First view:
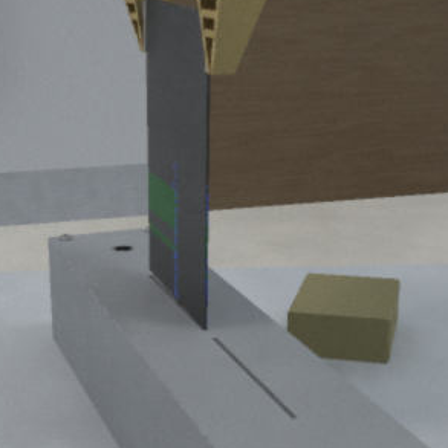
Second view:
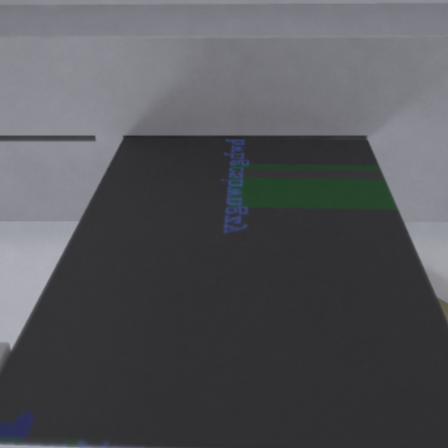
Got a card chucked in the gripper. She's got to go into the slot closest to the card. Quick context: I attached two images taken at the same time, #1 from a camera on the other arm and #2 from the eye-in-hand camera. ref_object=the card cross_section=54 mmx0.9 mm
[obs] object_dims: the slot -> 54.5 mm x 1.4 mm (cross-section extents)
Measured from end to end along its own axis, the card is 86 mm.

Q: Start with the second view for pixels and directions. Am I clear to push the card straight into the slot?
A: Yes. It's lined up and straight, so push it straight in.
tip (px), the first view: [175, 297]
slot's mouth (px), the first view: [176, 300]
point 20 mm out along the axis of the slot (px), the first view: [175, 236]
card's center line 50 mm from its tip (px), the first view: [176, 133]
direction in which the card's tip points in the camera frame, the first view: [0.01, 0.94, 0.33]
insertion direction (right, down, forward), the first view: [0.02, 0.95, 0.31]
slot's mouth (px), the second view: [244, 138]
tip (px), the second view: [244, 140]
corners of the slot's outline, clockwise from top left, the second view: [127, 135], [363, 135], [362, 141], [127, 141]
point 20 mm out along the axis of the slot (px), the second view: [246, 175]
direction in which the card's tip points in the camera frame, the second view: [0.05, -0.49, 0.87]
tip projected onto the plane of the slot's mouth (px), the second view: [244, 138]
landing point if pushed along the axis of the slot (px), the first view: [176, 300]
